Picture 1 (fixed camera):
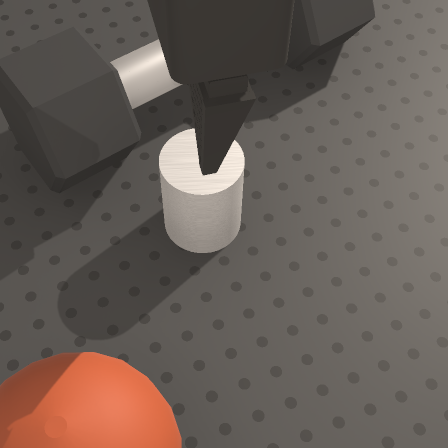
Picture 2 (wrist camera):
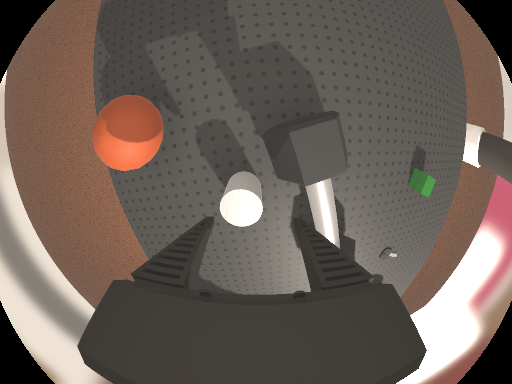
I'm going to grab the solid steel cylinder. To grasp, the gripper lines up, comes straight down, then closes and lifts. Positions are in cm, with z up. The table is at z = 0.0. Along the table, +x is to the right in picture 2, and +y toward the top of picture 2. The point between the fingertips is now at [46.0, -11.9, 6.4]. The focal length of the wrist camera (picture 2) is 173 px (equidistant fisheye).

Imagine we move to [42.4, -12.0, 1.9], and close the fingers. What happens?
A finger hits the solid steel cylinder on the way in.

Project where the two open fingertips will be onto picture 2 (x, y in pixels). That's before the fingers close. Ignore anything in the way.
[188, 193] and [244, 194]

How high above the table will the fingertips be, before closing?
1.9 cm

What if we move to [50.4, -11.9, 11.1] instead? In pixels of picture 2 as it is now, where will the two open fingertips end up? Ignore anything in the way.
[284, 271] and [375, 260]

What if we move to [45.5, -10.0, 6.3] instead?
[204, 194] and [287, 196]

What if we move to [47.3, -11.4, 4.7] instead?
[234, 202] and [304, 203]

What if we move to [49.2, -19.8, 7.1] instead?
[258, 290] and [314, 287]

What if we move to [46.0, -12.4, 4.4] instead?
[220, 211] and [287, 212]

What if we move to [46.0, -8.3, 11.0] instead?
[181, 207] and [323, 210]

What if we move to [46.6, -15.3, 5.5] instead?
[227, 247] and [292, 247]

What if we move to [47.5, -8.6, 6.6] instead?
[231, 177] and [319, 179]
